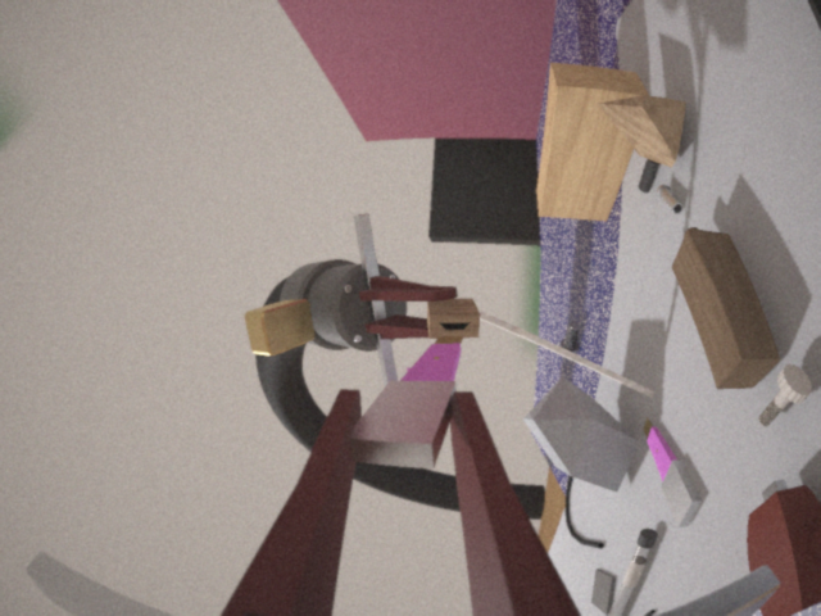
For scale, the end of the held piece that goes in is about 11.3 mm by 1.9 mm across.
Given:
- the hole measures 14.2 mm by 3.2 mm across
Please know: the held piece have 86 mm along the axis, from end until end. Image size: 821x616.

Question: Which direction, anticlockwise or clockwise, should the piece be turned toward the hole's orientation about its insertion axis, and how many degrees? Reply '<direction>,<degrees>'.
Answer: clockwise,6

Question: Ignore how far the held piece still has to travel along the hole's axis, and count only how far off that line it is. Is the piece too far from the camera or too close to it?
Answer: Too close to the camera, by 4.9 mm.

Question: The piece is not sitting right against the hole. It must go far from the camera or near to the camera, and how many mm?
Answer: Far from the camera, by 4.9 mm.

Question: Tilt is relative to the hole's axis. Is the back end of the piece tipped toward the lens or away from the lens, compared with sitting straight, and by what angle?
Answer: Toward the lens, 11°

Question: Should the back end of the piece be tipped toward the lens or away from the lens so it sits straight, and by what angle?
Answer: Away from the lens, 11°

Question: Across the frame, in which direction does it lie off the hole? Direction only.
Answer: left

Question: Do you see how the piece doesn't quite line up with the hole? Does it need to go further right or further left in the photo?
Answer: It needs to go further right.

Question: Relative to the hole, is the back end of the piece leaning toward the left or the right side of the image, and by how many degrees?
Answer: Toward the left side, 13 degrees

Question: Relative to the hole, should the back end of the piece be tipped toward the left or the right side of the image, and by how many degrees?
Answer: Toward the right side, 13 degrees
